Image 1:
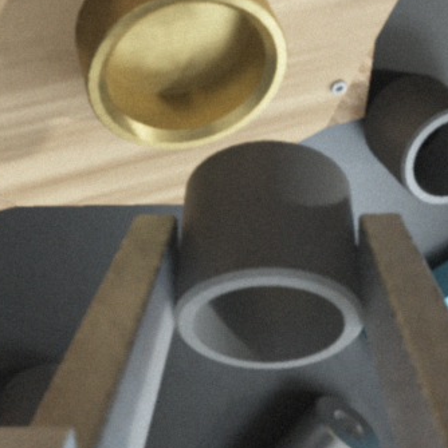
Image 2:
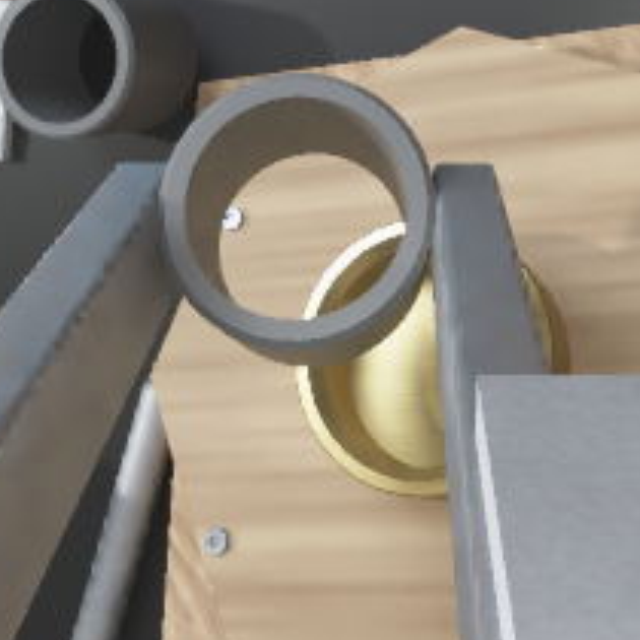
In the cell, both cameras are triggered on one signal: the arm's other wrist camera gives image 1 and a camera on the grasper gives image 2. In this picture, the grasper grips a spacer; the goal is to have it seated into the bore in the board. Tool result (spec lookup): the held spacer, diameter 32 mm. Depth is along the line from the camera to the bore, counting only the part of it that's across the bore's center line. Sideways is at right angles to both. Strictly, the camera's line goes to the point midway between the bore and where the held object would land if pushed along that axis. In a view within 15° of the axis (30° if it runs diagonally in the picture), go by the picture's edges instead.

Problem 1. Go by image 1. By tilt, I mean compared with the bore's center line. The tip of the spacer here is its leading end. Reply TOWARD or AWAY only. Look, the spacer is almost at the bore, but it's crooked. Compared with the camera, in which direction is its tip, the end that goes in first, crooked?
AWAY
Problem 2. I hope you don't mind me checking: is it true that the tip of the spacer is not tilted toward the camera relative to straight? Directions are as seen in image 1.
Yes
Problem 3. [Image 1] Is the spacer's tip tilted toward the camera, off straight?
No.
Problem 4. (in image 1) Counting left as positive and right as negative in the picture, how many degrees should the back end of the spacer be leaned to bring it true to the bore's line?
-16°
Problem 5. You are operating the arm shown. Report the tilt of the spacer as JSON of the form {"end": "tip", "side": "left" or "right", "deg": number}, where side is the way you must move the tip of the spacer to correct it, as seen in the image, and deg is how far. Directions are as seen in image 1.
{"end": "tip", "side": "left", "deg": 16}
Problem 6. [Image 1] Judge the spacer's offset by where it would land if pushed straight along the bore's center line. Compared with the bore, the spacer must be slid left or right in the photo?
Left
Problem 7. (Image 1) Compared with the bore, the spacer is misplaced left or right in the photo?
Right
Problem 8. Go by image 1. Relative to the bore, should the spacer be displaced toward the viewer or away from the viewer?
Toward the viewer
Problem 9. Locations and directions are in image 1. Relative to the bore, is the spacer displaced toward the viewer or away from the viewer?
Away from the viewer
